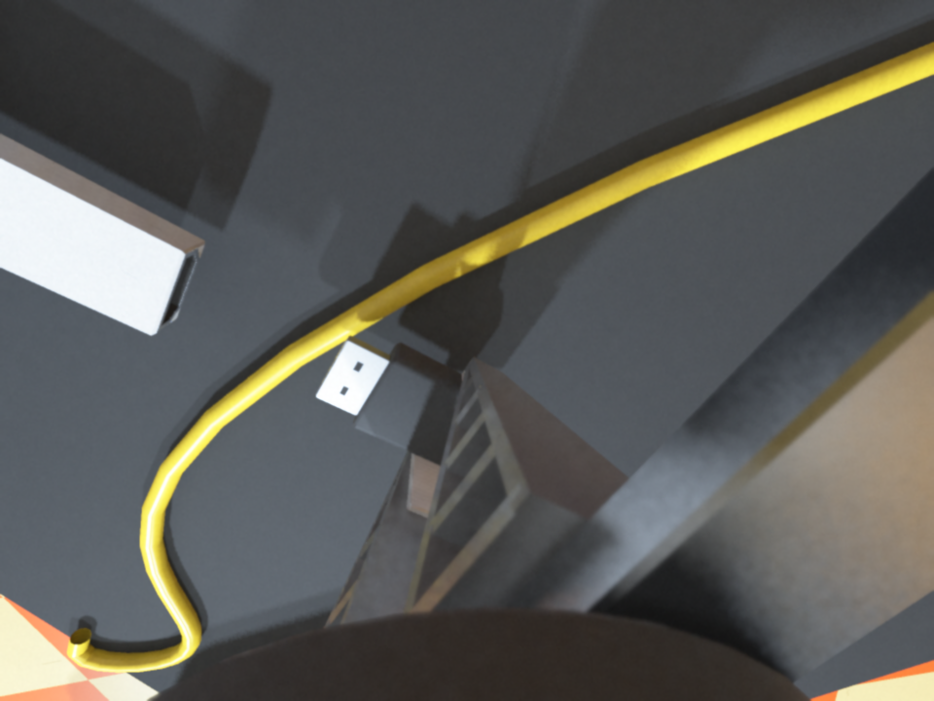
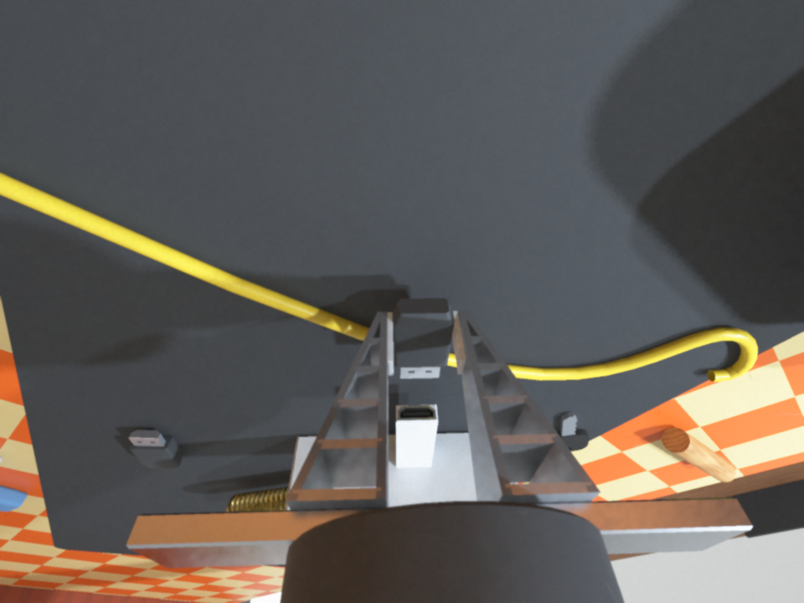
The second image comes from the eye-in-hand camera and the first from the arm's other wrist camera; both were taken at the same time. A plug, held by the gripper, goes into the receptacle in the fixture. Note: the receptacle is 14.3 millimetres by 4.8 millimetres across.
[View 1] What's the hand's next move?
It's lined up and straight, so guide it straight in.
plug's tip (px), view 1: (333, 363)
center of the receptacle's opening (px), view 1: (180, 288)
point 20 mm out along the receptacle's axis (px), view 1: (287, 341)
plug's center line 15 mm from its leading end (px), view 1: (401, 396)
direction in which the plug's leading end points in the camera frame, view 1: [-0.85, -0.46, -0.28]
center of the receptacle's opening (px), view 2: (416, 412)
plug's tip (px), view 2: (419, 373)
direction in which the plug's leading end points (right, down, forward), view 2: [-0.01, 0.71, 0.71]
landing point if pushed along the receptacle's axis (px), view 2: (416, 412)
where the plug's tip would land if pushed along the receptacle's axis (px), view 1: (180, 288)
